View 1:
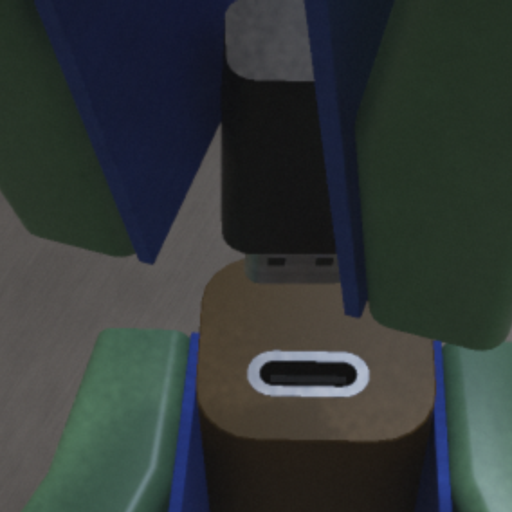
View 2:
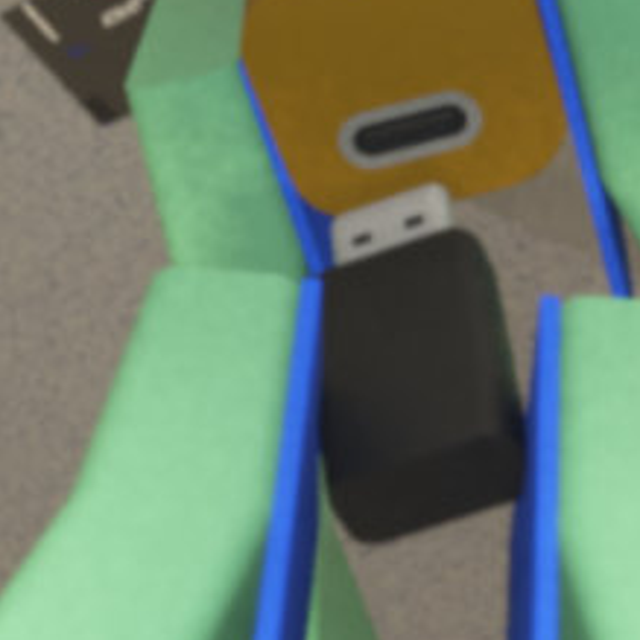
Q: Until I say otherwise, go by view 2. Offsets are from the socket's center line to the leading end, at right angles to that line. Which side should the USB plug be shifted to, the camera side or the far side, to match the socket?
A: The far side, 1 mm.

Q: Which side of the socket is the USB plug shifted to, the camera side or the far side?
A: The camera side, 1 mm.

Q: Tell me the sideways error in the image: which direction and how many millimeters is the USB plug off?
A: Left, 1 mm

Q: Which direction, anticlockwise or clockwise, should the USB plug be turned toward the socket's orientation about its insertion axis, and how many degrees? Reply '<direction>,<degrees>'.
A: clockwise,4

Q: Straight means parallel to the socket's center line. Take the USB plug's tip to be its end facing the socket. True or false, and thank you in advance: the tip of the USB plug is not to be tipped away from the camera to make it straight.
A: False

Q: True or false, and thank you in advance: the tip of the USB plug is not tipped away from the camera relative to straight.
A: True

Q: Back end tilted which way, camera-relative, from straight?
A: Away from the camera.

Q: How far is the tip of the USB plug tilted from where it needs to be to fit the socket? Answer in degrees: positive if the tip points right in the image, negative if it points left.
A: -5°

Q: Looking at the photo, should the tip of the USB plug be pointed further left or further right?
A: It should be pointed further right.

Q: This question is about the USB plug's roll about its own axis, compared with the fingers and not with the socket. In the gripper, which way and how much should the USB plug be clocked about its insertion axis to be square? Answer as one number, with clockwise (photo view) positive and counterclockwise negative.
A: 23°

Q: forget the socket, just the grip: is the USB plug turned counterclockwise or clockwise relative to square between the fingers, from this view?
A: counterclockwise

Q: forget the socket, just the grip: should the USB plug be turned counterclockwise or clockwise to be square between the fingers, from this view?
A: clockwise
